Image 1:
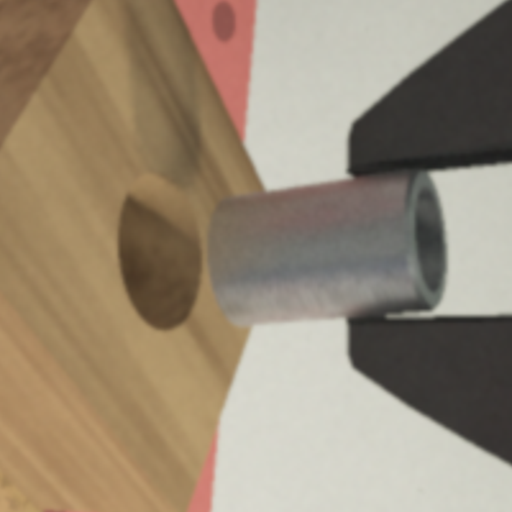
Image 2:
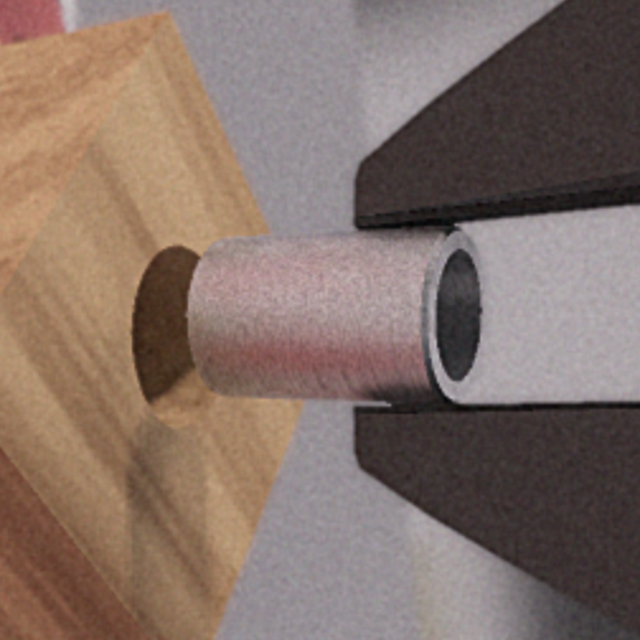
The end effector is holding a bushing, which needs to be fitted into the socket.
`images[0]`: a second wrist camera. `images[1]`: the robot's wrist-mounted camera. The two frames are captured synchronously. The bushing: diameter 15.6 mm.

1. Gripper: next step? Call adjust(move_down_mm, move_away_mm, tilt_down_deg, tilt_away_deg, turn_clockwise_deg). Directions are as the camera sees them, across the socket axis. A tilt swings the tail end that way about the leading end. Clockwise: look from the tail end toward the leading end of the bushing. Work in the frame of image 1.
adjust(-1.9, -4.0, 2, -2, 0)
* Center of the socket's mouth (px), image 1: [162, 252]
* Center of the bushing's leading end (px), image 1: [237, 261]
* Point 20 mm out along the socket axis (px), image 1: [316, 237]
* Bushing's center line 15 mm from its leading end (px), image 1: [357, 247]
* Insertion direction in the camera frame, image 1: [-0.85, 0.02, 0.53]
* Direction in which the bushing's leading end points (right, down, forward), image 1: [-0.86, 0.06, 0.51]
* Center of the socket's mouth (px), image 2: [181, 337]
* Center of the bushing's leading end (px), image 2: [229, 317]
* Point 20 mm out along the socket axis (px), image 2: [361, 331]
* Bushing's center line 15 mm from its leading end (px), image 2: [372, 316]
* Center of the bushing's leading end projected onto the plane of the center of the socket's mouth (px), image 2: [161, 320]
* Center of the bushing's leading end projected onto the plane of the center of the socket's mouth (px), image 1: [180, 266]
